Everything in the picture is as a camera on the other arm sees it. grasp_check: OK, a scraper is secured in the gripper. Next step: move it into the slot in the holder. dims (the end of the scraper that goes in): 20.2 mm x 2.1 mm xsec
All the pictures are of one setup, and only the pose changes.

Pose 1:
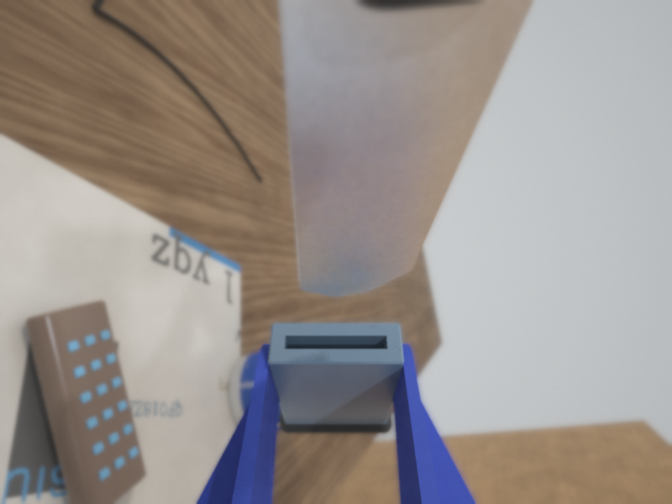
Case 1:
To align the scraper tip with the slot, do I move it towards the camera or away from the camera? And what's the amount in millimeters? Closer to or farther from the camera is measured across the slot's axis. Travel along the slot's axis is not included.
5.0 mm towards
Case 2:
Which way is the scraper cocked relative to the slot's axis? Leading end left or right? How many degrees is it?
3 degrees left
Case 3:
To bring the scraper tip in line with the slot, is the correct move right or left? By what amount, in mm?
3.0 mm left

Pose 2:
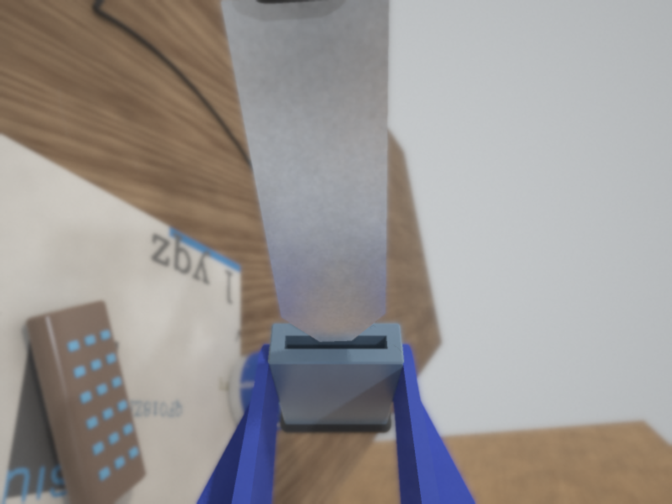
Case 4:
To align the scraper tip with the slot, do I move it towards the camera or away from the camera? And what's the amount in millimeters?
0.0 mm
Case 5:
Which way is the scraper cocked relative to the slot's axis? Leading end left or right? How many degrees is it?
3 degrees right
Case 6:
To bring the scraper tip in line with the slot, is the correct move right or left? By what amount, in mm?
0.1 mm right
